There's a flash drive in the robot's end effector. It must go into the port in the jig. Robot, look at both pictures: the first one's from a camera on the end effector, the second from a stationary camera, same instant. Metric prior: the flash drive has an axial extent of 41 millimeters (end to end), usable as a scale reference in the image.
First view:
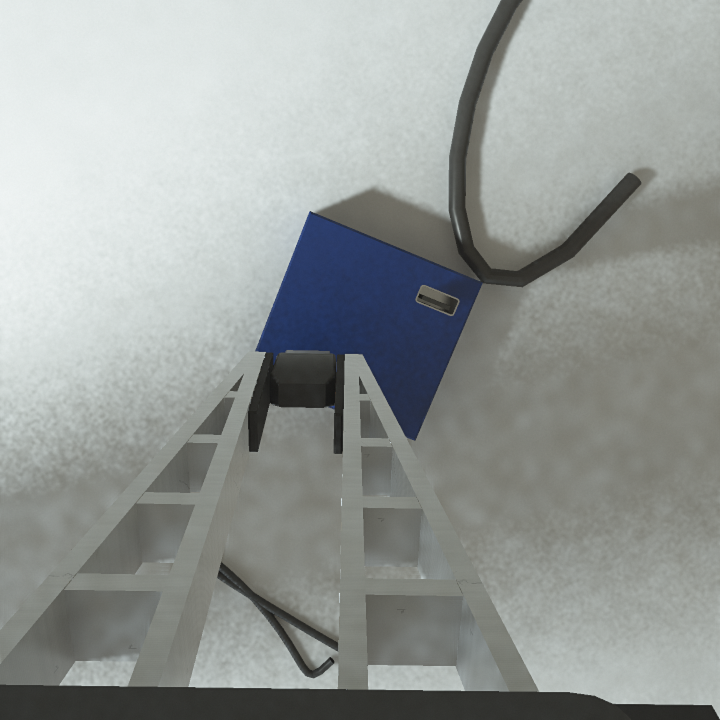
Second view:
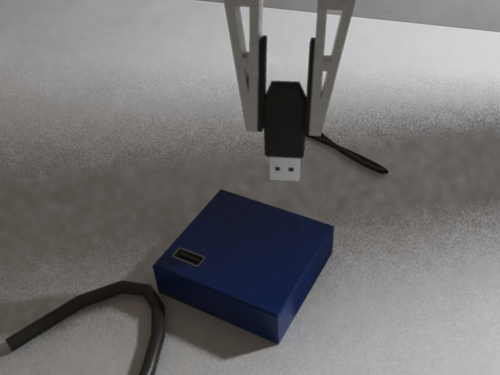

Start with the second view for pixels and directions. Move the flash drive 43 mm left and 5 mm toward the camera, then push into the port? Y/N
No. Tilt the flash drive's rear end 3° toward the camera, pivoting on its tip. Twist it 21° clockwise, as seen from its rear end. Then make that move, and slide it straight in.
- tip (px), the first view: (307,358)
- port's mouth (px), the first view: (437,300)
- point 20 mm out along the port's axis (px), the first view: (447,305)
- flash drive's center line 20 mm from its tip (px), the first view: (305,374)
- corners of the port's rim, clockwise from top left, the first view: (422,285), (458,300), (452,315), (416,300)
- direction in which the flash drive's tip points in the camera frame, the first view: [-0.04, -0.20, 0.98]
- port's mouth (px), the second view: (188,256)
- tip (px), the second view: (284,177)
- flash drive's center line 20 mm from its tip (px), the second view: (284,134)
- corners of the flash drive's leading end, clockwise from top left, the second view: (270,173), (300,175), (299,181), (269,180)
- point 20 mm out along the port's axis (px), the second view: (182,223)
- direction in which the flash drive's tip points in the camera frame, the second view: [0.04, 0.80, 0.60]
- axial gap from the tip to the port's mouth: 35 mm
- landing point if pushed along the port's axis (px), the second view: (285,239)
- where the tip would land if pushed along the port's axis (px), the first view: (310,342)

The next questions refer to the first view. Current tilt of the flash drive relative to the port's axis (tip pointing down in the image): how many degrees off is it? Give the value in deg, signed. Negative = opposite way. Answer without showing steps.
-3

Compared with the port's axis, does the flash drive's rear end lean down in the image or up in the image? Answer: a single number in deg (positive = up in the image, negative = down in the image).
-3
